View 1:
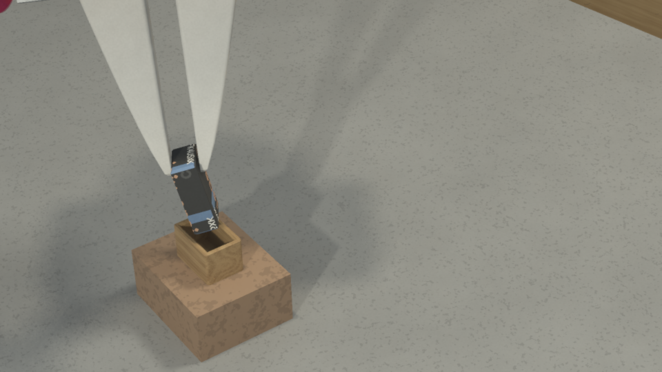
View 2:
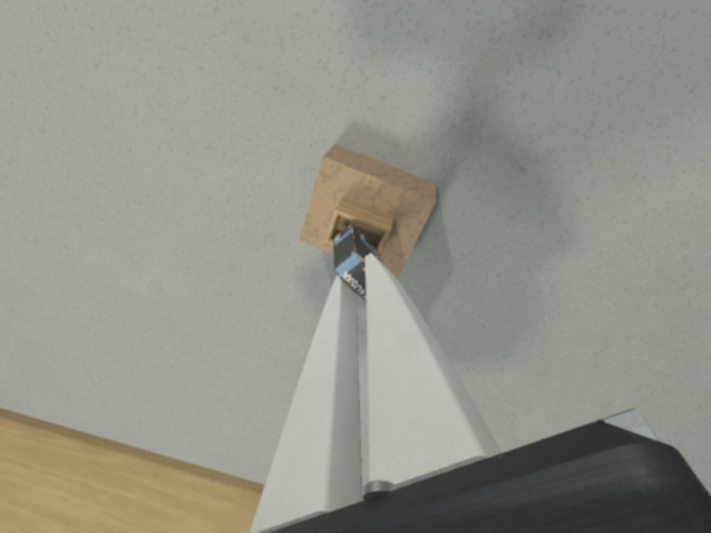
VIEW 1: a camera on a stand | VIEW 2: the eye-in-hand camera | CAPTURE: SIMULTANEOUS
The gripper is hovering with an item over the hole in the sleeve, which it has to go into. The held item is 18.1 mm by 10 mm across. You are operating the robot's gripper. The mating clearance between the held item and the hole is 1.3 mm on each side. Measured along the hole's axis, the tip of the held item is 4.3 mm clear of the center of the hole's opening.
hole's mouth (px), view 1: (207, 231)
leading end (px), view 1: (207, 220)
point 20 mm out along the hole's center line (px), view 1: (203, 191)
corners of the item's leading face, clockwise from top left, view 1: (197, 212), (216, 206), (217, 228), (197, 234)
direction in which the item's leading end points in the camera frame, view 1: [0.26, 0.82, 0.51]
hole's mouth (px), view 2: (356, 237)
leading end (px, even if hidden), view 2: (357, 245)
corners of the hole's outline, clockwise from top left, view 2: (338, 215), (384, 233), (374, 257), (329, 240)
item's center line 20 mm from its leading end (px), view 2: (360, 266)
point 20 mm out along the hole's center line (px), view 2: (347, 260)
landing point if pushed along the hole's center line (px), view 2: (358, 240)
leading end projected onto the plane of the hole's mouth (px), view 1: (207, 228)
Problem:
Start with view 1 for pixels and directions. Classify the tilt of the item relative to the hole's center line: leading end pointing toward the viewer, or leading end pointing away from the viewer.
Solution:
toward
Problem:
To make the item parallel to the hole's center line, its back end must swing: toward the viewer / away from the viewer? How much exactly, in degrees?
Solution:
5.8° toward
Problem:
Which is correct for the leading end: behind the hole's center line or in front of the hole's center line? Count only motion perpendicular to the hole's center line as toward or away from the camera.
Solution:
behind
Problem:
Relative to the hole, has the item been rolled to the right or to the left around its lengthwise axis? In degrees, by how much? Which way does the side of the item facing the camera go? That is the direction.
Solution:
30.3° left
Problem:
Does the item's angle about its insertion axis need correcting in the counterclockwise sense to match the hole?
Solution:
Yes.
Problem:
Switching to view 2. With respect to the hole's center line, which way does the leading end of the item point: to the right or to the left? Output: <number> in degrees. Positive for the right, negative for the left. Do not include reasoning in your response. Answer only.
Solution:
-11.2
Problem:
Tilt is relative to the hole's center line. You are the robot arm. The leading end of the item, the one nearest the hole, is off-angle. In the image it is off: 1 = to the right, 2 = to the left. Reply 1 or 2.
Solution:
2
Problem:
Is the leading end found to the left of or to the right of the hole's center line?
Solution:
right
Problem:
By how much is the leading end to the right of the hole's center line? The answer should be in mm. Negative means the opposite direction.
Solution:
1.4
